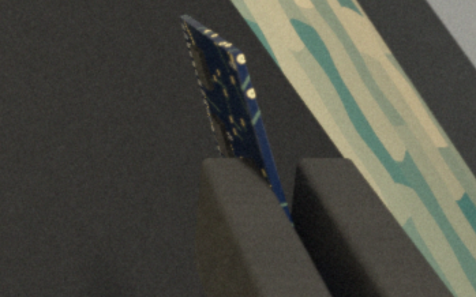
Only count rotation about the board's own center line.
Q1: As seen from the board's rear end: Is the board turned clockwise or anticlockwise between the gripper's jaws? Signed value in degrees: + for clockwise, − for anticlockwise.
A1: -16.2
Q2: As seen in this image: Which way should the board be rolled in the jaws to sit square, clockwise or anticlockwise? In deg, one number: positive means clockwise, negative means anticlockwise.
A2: 16.2
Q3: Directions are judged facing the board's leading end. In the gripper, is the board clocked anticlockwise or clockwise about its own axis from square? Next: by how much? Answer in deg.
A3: Clockwise, 16.2°
